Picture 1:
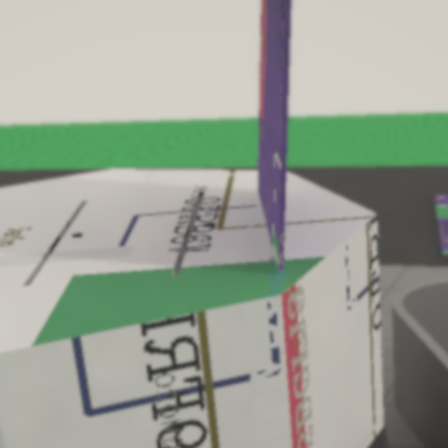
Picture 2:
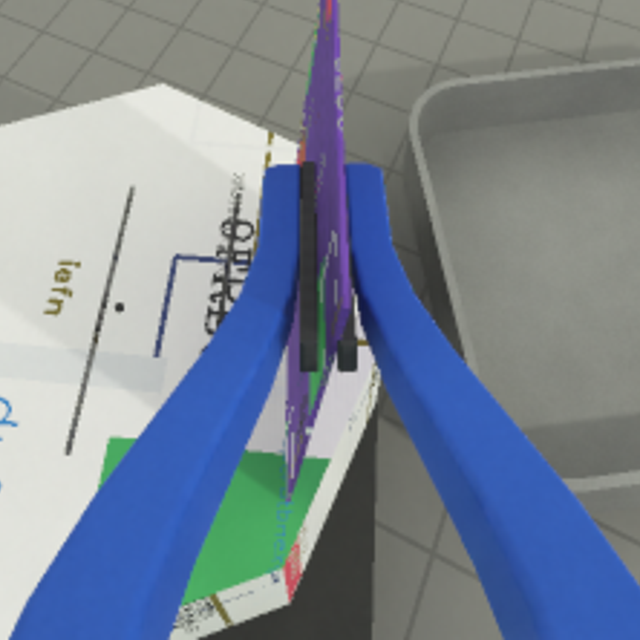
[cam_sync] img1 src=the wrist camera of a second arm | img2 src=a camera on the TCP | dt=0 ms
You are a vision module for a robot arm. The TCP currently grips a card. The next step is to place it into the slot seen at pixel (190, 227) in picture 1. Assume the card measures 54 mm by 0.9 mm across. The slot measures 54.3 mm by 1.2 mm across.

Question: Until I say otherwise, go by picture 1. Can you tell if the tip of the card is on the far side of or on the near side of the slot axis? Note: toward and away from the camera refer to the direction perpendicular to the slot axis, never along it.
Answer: near side
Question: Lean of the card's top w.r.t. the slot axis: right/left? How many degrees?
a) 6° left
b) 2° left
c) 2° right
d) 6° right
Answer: d
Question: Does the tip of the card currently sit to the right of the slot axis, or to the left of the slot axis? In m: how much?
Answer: right, 0.0140 m
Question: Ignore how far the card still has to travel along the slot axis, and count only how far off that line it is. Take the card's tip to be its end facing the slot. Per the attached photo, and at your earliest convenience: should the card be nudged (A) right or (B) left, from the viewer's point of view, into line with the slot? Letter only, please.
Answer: B
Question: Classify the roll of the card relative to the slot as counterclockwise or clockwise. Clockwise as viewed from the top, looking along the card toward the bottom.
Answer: counterclockwise
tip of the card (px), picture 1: (268, 225)
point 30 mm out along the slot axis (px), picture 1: (171, 53)
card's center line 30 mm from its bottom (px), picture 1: (273, 44)
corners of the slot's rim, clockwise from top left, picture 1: (198, 192), (204, 192), (179, 272), (172, 272)
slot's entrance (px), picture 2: (220, 316)
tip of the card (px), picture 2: (288, 342)
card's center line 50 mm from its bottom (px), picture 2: (311, 224)
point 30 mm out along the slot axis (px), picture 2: (205, 251)
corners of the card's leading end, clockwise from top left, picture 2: (287, 221), (291, 221), (290, 492), (285, 492)
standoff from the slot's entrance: 0.0004 m
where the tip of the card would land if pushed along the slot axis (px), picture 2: (289, 343)
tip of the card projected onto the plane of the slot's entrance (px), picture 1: (269, 227)
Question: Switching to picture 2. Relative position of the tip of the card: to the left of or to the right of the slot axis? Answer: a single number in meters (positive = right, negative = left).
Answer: 0.0127
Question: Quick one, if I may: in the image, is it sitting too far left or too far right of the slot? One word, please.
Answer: right
